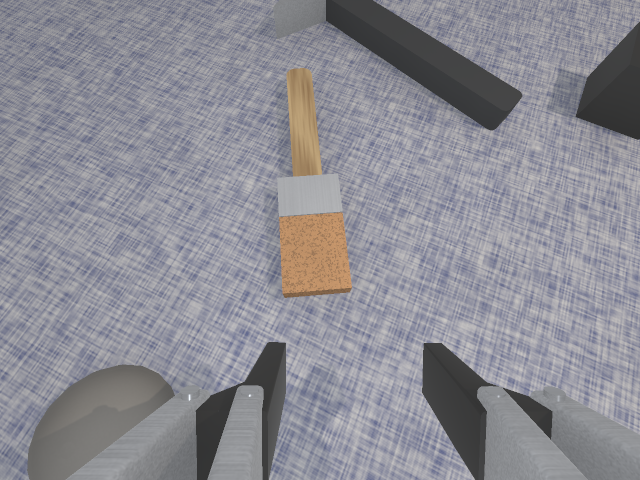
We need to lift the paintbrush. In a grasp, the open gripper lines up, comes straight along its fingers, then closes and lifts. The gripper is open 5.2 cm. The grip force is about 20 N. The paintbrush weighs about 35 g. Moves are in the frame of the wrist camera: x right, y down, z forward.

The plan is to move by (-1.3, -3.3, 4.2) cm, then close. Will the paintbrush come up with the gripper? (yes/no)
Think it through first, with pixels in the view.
Open fingertips: (269, 270) and (371, 271)
Their height above the table: 2.3 cm
Way in: clear.
Between the pads: nothing. They close 0.7 cm short of it.
Answer: no

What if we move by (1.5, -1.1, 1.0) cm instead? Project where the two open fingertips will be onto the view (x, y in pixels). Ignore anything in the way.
(326, 332) and (452, 332)

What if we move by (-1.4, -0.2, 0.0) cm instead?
(250, 362) and (387, 363)

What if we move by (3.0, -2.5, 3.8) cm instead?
(354, 287) and (458, 287)

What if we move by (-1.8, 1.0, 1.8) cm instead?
(249, 373) and (368, 373)
